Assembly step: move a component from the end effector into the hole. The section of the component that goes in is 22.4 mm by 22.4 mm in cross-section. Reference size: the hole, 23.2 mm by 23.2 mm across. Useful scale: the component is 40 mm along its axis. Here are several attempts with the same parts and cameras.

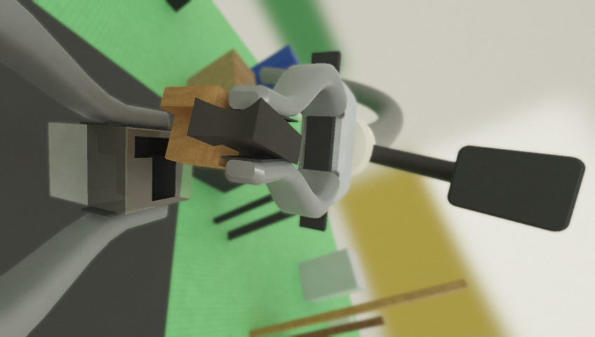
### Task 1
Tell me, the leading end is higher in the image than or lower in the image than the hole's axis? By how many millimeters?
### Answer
higher, 14.3 mm
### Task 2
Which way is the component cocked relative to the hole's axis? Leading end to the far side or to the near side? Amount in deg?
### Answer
0.0°
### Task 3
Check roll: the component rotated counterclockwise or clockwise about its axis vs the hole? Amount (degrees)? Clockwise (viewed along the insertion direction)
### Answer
clockwise, 14.0°
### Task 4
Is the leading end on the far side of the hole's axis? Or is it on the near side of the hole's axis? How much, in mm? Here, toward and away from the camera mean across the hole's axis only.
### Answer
near side, 1.2 mm

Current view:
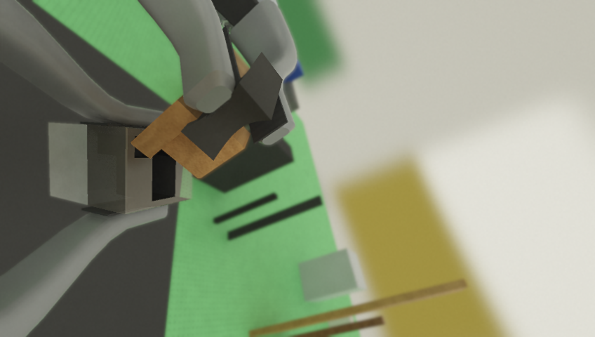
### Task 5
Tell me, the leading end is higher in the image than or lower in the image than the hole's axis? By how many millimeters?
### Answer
higher, 7.2 mm
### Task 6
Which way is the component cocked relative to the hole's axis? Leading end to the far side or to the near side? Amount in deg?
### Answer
far side, 6.9°
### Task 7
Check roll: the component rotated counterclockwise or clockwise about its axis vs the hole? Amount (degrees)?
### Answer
counterclockwise, 37.8°
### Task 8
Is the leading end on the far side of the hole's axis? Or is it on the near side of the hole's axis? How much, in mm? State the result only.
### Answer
near side, 5.2 mm

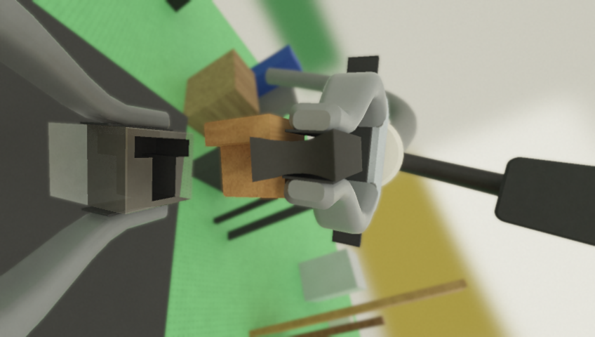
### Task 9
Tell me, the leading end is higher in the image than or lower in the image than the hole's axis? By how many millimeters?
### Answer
higher, 5.7 mm
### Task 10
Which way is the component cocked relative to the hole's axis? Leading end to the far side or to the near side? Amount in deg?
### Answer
far side, 4.0°
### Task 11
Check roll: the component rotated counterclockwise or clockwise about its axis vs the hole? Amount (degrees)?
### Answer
0.0°
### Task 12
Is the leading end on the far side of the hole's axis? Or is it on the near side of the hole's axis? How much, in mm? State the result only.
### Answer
near side, 1.0 mm

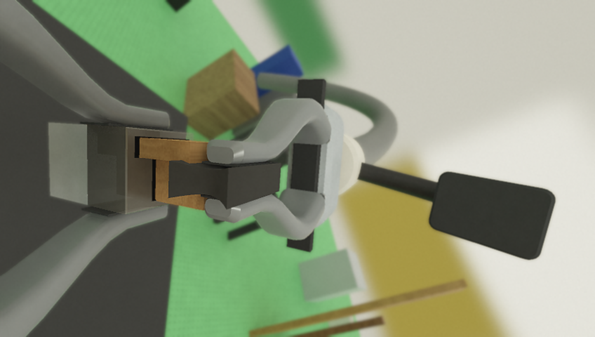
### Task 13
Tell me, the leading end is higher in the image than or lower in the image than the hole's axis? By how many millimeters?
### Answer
0.0 mm
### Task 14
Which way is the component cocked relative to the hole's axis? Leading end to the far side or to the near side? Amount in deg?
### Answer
0.0°
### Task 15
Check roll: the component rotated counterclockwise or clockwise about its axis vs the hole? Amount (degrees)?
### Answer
0.0°
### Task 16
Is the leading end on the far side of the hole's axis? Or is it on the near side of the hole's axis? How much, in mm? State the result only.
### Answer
0.0 mm

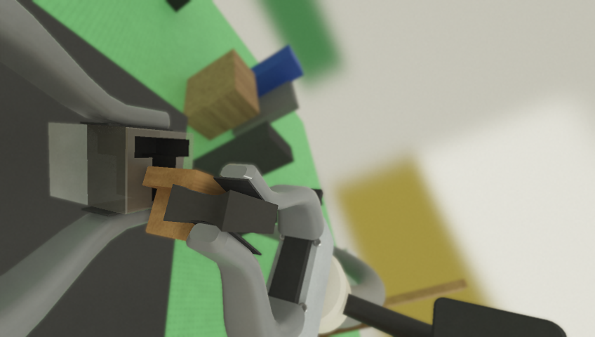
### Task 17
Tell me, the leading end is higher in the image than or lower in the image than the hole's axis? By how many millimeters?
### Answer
lower, 12.4 mm
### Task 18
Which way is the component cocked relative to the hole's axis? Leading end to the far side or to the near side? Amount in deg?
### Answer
far side, 0.6°
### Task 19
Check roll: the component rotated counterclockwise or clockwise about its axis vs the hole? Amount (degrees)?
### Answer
clockwise, 19.0°
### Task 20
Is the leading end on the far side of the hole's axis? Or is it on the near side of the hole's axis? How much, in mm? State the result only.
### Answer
far side, 2.9 mm

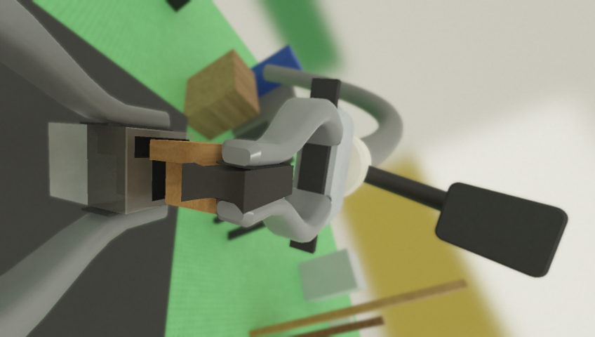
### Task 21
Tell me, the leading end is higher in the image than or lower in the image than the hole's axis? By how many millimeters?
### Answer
lower, 0.3 mm
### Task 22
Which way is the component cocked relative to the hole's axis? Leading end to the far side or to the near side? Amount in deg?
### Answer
0.0°
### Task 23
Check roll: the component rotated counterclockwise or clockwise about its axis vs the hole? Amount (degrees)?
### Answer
0.0°
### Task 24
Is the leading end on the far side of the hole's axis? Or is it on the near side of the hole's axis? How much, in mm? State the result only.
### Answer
near side, 0.3 mm

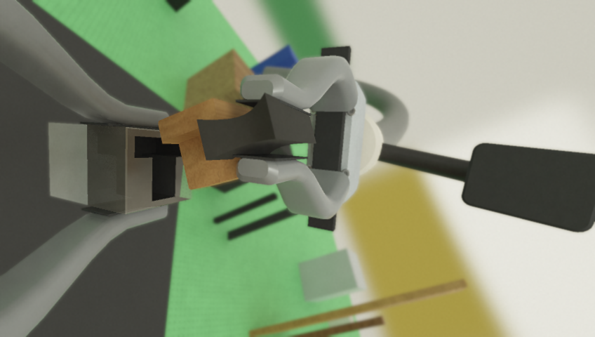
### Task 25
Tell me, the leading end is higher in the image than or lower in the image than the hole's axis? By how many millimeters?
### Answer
higher, 5.5 mm
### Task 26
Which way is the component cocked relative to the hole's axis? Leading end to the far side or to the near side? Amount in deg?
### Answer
far side, 2.5°
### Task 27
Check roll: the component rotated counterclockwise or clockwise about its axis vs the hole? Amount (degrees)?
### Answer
0.0°
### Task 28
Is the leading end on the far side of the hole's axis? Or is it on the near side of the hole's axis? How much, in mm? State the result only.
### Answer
near side, 2.6 mm

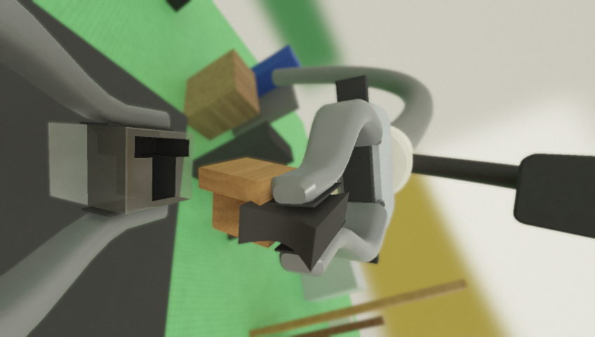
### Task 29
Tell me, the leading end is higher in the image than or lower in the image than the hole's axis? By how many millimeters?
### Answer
lower, 5.3 mm
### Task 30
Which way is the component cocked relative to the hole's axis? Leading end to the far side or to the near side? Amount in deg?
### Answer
far side, 1.2°
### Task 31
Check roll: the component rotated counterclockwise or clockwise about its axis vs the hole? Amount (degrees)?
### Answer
counterclockwise, 6.4°
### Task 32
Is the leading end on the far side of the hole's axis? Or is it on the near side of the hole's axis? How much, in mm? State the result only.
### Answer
far side, 2.1 mm
